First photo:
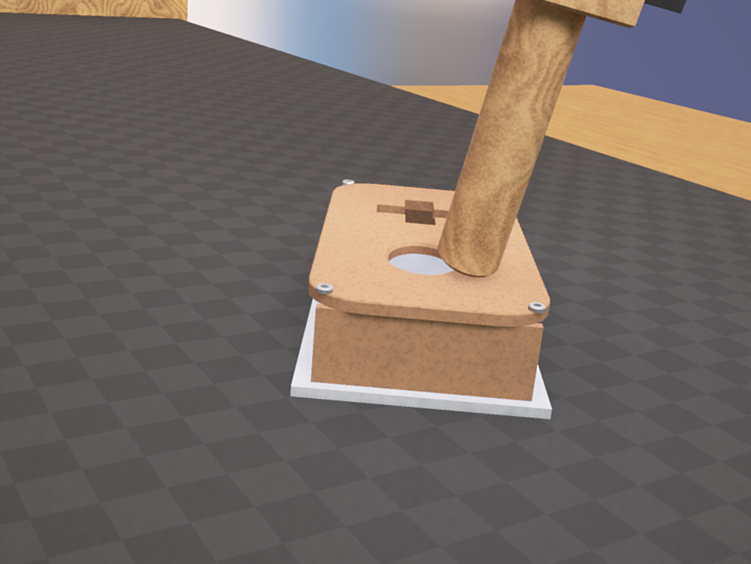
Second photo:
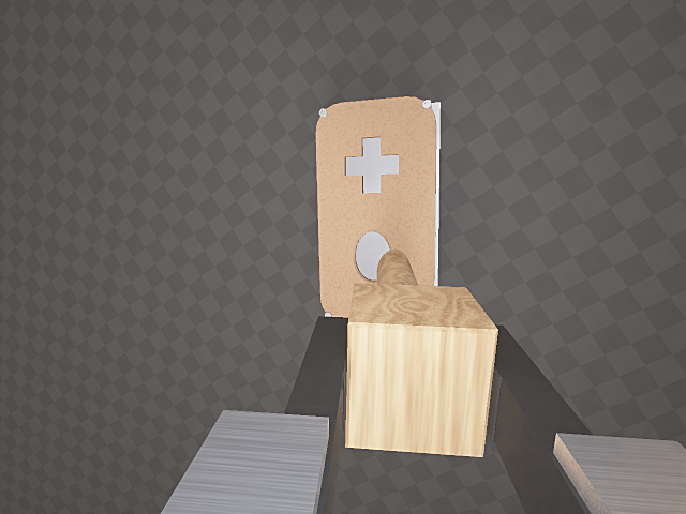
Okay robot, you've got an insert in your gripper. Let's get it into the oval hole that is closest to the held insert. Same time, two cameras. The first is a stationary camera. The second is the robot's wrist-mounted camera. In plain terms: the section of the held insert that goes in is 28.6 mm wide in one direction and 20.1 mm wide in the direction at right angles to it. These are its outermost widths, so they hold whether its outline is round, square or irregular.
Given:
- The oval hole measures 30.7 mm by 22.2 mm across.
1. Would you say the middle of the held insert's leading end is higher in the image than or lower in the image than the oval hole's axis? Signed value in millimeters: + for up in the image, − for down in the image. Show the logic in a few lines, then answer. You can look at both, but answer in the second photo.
Tip at (393, 272), oval hole at (372, 257)
Gap along the axis ≈ 3.4 mm
Pushed straight in, it lands at (394, 270)
Its miss has a component of 12.8 px down in the image
Scale that way ≈ 1.62 px/mm
Offset = 12.8 / 1.62 = 7.9 mm
So: -7.9

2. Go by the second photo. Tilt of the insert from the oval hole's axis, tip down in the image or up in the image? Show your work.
Tip at (393, 272)
50 mm back along its center line: (399, 303)
If it were straight, that would be at (380, 293)
The difference has a component of 8.7 px down in the image
At about 2.1 px/mm, that's 8.7 / 2.1 = 4.1 mm
Its back end leans asin(4.1 / 50) = 5° that way, so its tip points up in the image
So: up

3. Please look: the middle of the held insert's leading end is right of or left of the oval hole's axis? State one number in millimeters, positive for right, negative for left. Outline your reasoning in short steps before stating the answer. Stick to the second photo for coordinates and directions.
Tip at (393, 272), oval hole at (372, 257)
Gap along the axis ≈ 3.4 mm
Pushed straight in, it lands at (394, 270)
Its miss has a component of 22.4 px right
Scale that way ≈ 1.64 px/mm
Offset = 22.4 / 1.64 = 13.7 mm
So: 13.7

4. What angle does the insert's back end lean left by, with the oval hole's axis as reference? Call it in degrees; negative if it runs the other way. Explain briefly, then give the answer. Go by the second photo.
Tip at (393, 272)
50 mm back along its center line: (399, 303)
If it were straight, that would be at (380, 293)
The difference has a component of 19.2 px right
At about 2.17 px/mm, that's 19.2 / 2.17 = 8.8 mm
Its back end leans asin(8.8 / 50) = 10° that way, so its tip points left
So: -10
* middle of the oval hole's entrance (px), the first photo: (422, 257)
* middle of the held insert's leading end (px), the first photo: (467, 259)
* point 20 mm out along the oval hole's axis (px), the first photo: (428, 197)
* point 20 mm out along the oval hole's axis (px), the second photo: (365, 262)
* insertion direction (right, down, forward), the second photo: [0.25, -0.13, 0.96]
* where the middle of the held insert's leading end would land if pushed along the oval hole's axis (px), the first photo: (465, 269)
